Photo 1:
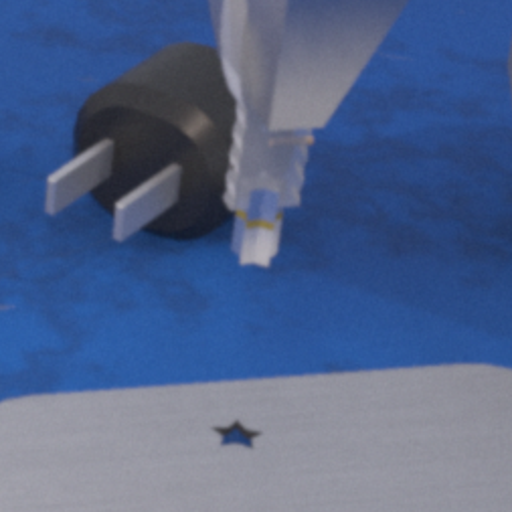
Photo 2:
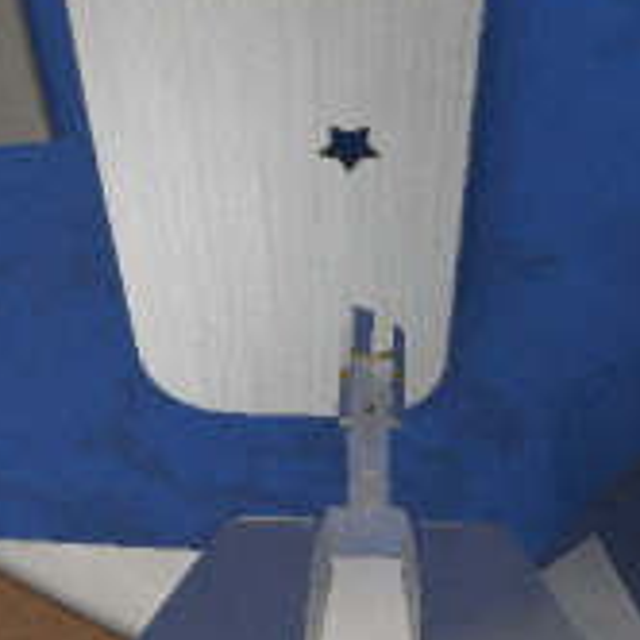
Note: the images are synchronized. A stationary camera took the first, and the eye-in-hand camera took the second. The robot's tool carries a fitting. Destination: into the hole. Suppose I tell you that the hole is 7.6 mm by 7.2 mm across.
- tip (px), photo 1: (253, 256)
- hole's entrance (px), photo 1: (237, 435)
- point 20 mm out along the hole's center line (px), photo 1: (255, 315)
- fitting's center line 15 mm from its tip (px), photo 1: (267, 159)
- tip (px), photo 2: (373, 323)
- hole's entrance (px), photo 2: (349, 147)
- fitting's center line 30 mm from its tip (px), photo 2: (365, 603)
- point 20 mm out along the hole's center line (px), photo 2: (342, 268)
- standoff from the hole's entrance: 27 mm
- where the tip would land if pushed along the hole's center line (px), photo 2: (378, 147)
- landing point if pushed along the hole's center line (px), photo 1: (229, 422)
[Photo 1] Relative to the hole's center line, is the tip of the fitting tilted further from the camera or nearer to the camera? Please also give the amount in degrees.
0.0 degrees
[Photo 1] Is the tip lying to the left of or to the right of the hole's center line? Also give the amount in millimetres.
left, 1 mm
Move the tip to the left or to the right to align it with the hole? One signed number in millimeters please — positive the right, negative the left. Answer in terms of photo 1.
1
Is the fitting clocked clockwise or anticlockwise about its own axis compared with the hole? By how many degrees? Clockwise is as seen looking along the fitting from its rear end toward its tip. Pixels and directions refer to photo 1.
anticlockwise, 0.8 degrees
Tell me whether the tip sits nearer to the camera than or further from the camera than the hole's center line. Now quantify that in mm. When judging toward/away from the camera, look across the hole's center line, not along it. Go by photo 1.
further, 3 mm
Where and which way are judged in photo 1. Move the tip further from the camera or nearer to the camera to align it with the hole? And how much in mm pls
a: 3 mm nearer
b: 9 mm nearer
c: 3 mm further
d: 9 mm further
a
